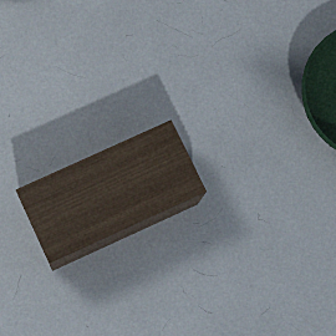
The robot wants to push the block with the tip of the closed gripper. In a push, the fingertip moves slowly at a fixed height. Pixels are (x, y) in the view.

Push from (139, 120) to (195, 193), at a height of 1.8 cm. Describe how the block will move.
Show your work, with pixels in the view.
In the view, it goes mostly down.
The center of mass is at (110, 197).
The push's line passes right of the center of mass.
Pushing down, right of the center of mass, turns it clockwise.
Answer: It slides, and turns clockwise by about 40° (seen from above).
